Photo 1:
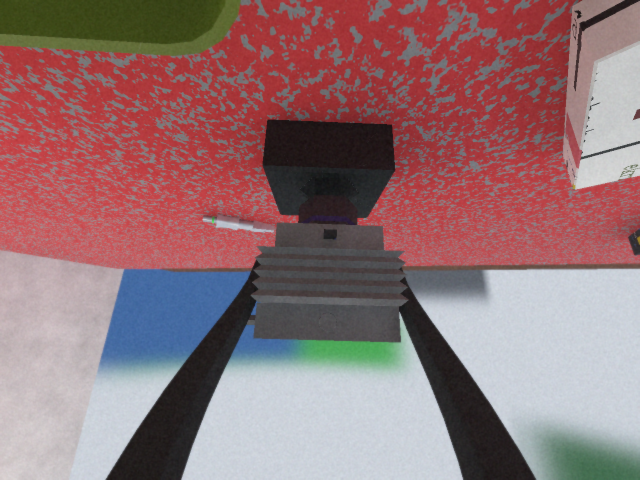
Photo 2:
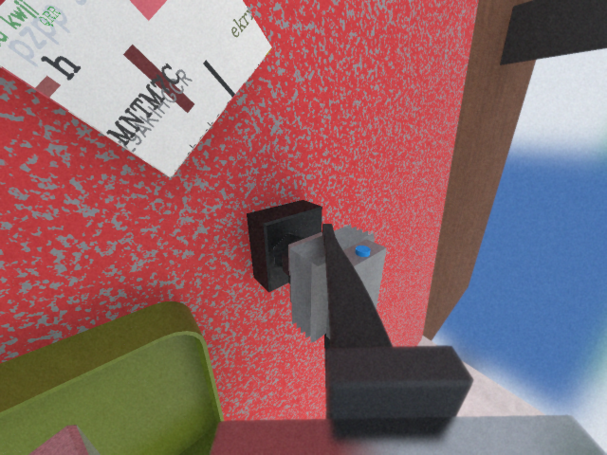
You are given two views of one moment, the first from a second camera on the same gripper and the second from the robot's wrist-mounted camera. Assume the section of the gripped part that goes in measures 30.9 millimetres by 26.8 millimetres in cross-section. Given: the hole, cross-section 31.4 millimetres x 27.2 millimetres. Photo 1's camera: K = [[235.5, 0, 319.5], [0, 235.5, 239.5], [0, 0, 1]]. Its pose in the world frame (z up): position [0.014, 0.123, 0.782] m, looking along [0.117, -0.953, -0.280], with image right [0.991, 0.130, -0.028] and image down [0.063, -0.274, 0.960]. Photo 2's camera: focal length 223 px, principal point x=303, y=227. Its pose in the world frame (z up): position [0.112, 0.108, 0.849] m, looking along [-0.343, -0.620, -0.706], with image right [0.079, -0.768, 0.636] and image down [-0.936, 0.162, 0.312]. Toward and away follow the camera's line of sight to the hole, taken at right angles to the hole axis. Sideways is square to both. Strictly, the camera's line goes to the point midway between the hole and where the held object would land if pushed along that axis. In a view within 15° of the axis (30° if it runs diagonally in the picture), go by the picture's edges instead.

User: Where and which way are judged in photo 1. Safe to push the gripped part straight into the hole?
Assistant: Yes. It's lined up and straight, so slide it straight in.
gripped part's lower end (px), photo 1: x=328, y=206
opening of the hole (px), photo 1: x=328, y=192
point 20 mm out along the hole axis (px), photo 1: x=327, y=227
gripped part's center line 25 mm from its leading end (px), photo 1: x=327, y=252
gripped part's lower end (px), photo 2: x=295, y=255
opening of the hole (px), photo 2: x=289, y=251
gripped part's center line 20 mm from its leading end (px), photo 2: x=312, y=266
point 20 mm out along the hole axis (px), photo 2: x=305, y=262
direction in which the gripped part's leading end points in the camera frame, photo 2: [-0.64, -0.31, 0.70]
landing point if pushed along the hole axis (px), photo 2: x=289, y=251
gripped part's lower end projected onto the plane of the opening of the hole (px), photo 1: x=328, y=192
